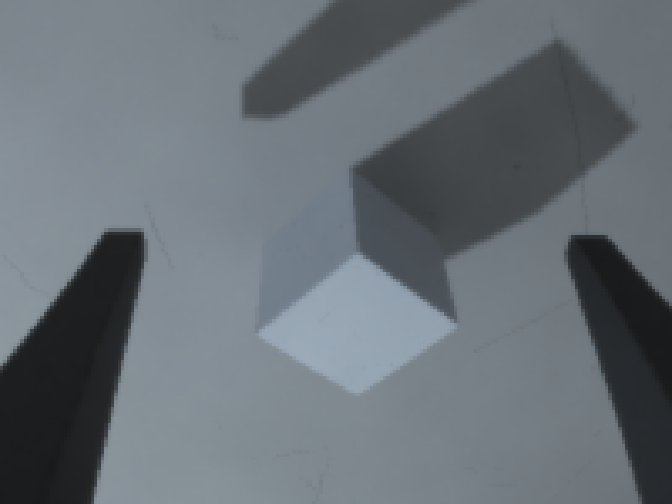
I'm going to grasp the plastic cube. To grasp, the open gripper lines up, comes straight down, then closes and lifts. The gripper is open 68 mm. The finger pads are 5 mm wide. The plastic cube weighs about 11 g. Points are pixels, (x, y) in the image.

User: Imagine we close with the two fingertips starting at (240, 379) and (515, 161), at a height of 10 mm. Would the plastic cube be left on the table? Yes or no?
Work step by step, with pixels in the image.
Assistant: Way in: clear.
The fingers overlap it by 13 mm from their tips.
Width at the pads: 22 mm
Once gripped, the pads press on it head-on.
Weight: about 11 g
Center of mass: (354, 283), 3 mm horizontally from the middle of where it's gripped
The pads can hold that.
Answer: No
